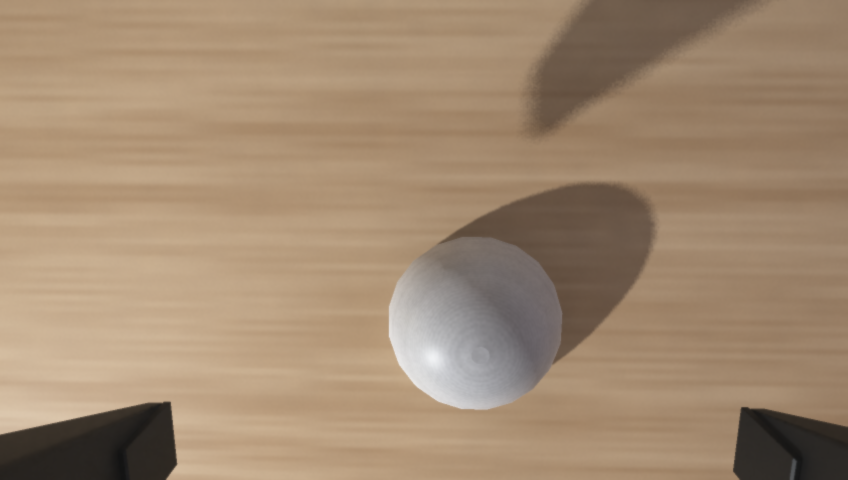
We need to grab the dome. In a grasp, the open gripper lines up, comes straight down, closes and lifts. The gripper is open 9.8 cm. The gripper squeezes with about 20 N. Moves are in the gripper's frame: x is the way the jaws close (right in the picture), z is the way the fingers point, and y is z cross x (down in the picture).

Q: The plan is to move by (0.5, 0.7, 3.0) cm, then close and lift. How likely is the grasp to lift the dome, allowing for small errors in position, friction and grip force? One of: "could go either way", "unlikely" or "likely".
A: unlikely

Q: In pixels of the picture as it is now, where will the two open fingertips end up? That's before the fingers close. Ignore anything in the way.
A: (258, 389) and (690, 393)
